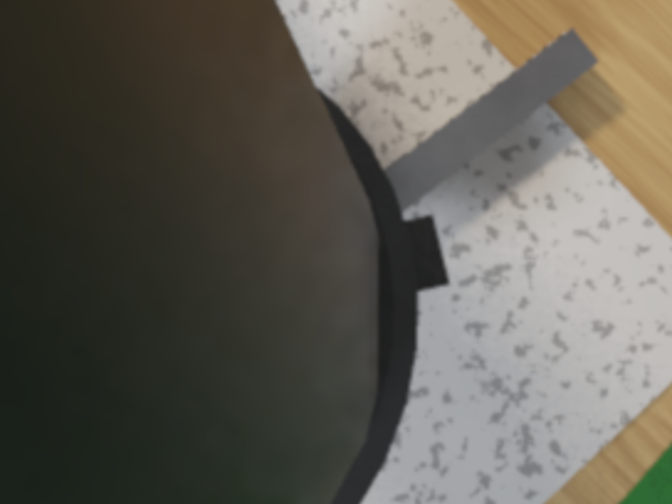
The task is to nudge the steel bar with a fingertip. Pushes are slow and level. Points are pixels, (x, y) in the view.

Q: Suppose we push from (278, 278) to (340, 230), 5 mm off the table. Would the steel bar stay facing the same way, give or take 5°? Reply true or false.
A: true
